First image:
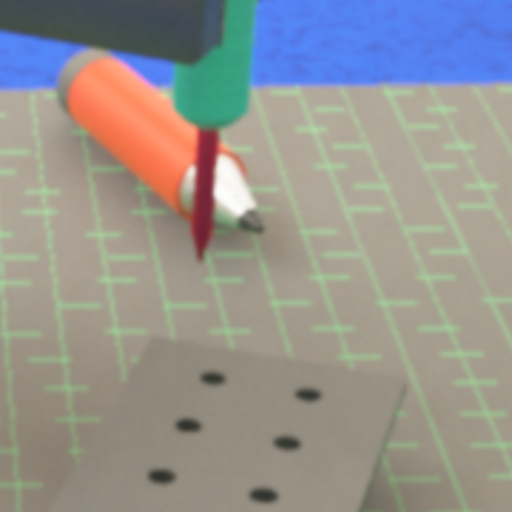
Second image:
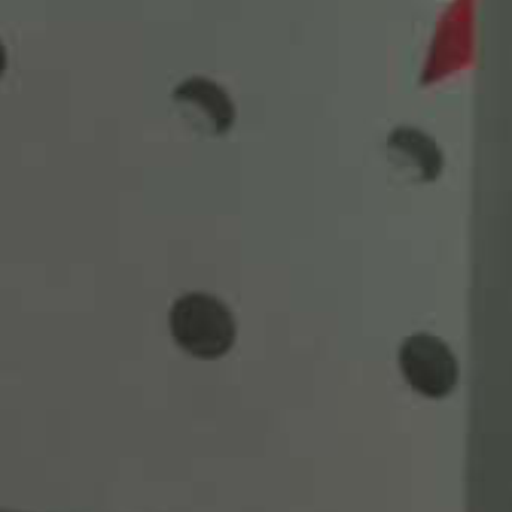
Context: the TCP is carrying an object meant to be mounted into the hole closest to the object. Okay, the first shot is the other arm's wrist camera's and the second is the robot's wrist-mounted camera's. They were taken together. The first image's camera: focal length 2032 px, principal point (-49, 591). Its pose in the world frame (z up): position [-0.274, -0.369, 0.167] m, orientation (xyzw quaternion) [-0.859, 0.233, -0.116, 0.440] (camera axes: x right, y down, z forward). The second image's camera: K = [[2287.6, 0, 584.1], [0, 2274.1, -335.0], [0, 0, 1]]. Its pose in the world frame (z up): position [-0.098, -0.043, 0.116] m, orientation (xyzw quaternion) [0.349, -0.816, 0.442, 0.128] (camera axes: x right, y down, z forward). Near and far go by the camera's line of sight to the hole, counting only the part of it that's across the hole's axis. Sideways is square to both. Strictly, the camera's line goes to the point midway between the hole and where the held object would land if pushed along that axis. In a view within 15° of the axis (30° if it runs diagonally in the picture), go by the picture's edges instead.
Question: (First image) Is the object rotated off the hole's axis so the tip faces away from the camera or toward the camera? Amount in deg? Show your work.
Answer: If it were straight, the object would be seen about 64° from end-on
It's seen about 66° from end-on
Its rear end leans 66 - 64 = 2° away from the camera, so its tip points toward the camera
Answer: Toward, 2 degrees
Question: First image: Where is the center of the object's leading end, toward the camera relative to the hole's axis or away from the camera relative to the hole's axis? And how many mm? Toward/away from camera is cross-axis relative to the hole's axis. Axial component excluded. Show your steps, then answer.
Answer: The first image: tip at (200, 262), hole at (188, 425)
The second image: tip at (423, 82), hole at (202, 325)
Let g be the gap along the axis, d the offset away from the first image's camera, and s the offset to the right in the first image
s ≈ 0.0 mm
In the first image it looks 25.8 mm out along the axis: 0.86 g + 0.51 d = 25.8
In the second image it looks 17.9 mm out along the axis: 0.6 g - 0.62 d + 0.51 s = 17.9
Solving: g = 29.9 mm, d = 0.1 mm
Answer: Away, 0.1 mm
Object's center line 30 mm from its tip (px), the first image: (211, 78)
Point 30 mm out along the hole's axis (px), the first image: (200, 263)
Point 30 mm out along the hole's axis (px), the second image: (423, 82)
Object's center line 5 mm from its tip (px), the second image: (463, 35)
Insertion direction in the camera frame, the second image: [-0.52, 0.63, 0.58]
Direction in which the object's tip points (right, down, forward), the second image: [-0.49, 0.63, 0.60]
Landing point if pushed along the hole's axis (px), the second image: (202, 325)
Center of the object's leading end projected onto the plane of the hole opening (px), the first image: (188, 425)
